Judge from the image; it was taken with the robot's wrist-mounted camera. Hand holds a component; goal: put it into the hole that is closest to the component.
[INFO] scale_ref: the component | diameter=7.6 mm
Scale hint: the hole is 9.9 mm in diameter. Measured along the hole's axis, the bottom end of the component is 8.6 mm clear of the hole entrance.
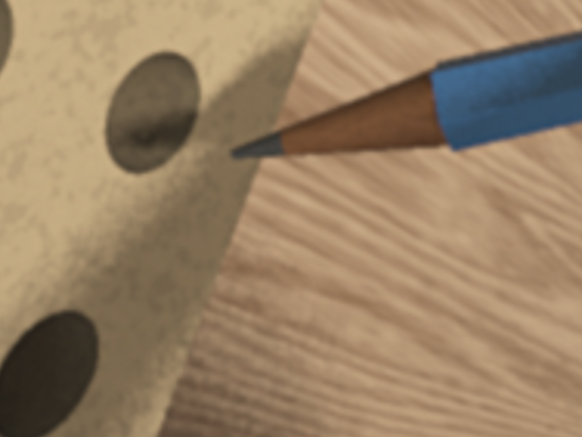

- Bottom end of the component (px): (231, 154)
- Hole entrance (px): (154, 112)
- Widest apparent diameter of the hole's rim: 131 px
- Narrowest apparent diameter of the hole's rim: 86 px
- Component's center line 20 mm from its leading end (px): (497, 94)
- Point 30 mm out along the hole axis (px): (493, 191)
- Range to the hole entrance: 13.3 cm
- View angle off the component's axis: 73°
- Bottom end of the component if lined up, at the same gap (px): (247, 134)
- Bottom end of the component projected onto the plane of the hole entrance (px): (137, 132)
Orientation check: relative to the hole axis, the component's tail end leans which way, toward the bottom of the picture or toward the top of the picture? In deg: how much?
Up, 27°
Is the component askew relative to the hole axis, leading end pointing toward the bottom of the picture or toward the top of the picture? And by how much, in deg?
Down, 27°
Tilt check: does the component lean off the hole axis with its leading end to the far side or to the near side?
Near side
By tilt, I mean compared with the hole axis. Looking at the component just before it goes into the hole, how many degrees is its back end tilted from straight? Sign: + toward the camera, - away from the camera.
-17°
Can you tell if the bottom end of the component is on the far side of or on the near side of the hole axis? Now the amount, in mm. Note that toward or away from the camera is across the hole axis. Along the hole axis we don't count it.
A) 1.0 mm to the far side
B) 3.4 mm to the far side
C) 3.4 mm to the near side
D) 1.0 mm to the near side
D
